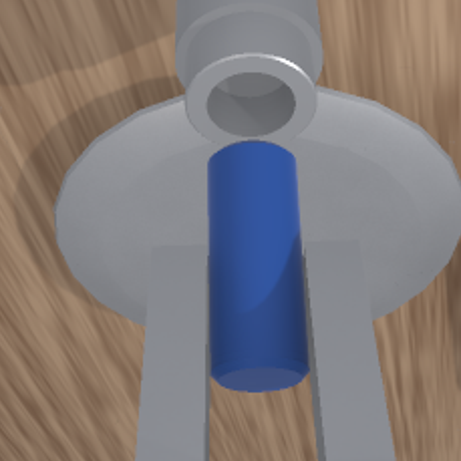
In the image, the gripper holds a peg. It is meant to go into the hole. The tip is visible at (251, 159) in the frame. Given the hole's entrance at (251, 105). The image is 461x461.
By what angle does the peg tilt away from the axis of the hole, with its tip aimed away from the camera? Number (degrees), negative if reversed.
-13.4
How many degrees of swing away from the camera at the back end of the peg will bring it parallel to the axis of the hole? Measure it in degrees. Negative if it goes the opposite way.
-13.4
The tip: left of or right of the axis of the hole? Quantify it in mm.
0.3 mm left
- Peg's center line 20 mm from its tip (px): (255, 266)
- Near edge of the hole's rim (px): (249, 72)
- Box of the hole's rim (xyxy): [206, 72, 295, 136]
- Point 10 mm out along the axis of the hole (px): (252, 145)
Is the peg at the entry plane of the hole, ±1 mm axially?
No
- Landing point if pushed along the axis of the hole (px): (249, 105)
